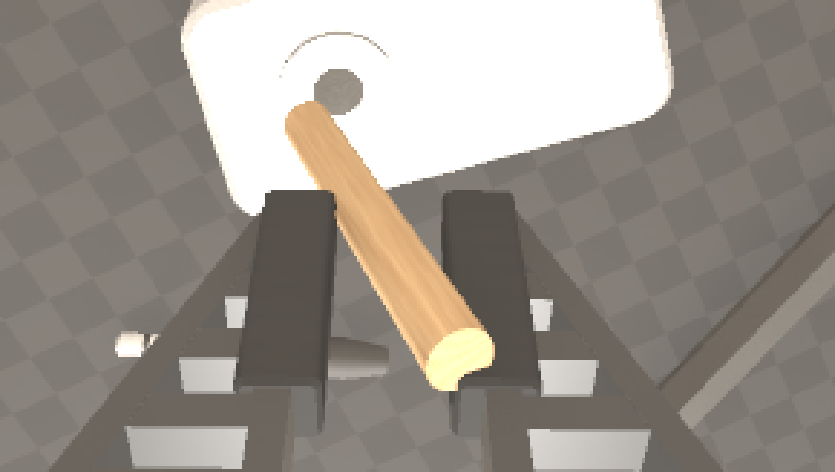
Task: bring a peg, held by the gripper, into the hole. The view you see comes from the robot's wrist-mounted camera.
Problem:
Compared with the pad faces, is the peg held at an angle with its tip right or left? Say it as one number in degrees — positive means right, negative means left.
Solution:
-21
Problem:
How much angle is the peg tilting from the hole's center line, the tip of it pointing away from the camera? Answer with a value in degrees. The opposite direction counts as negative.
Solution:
-4
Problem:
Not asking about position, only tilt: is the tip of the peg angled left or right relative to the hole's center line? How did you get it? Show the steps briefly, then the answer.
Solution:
Tip at [306, 123]
30 mm back along its center line: [398, 264]
If it were straight, that would be at [311, 260]
The difference has a component of 86.2 px right
At about 11.18 px/mm, that's 86.2 / 11.18 = 7.7 mm
Its tail end leans asin(7.7 / 30) = 15° that way, so its tip points left
So: left
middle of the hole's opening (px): [338, 91]
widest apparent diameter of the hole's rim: 51 px
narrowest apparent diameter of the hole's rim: 47 px
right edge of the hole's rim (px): [363, 89]
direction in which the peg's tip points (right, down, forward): [-0.35, -0.30, 0.89]
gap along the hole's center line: 8.8 mm
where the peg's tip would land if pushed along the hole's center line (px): [305, 95]
